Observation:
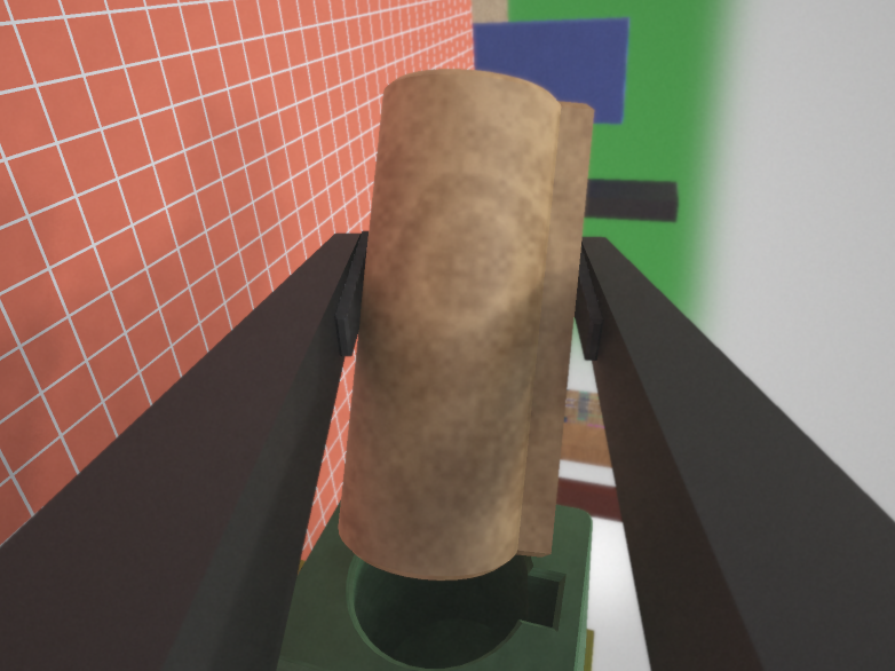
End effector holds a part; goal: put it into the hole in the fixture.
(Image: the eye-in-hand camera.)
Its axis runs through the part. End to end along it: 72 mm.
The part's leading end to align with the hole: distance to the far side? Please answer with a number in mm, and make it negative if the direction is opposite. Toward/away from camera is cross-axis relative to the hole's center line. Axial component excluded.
0
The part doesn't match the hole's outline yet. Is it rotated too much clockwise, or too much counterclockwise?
It's rotated too much counterclockwise.
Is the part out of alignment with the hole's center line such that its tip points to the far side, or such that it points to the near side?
near side
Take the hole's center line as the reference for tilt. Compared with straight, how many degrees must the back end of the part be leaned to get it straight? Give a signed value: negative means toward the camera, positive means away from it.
-26°
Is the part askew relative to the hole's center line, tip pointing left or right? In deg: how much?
12 degrees left
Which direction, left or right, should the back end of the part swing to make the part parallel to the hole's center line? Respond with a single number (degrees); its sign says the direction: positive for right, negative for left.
-12
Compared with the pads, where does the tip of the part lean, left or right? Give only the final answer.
left
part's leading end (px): (428, 537)
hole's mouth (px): (439, 573)
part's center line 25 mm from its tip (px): (444, 383)
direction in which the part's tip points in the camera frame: [-0.10, 0.99, -0.02]
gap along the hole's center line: 8 mm
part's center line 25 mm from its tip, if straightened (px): (414, 416)
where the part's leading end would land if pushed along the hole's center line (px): (432, 571)
